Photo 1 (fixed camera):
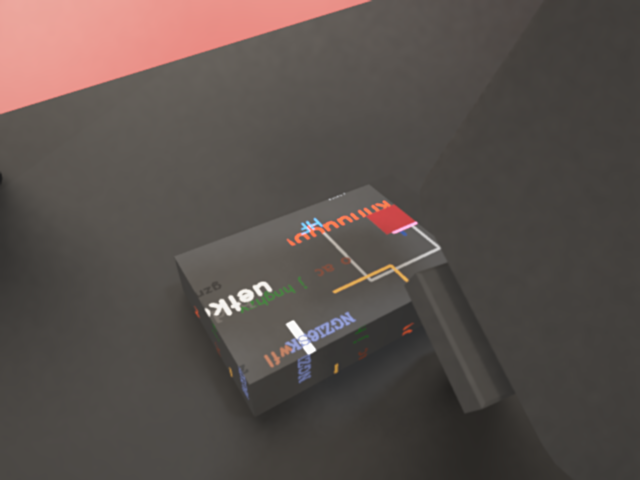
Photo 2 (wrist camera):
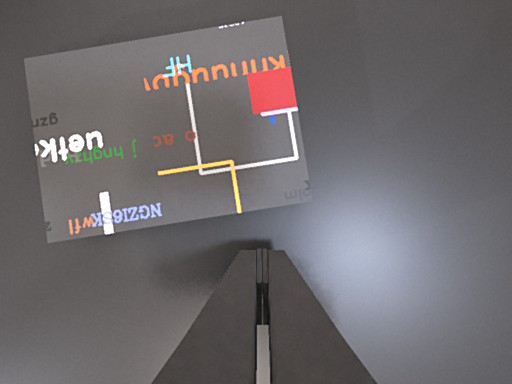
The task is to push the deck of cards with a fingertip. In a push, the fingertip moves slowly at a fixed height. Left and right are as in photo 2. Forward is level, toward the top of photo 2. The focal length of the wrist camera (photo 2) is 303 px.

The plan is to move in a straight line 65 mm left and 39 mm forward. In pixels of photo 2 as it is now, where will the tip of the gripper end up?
[75, 154]

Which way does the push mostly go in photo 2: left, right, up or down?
left

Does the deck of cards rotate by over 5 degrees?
Yes
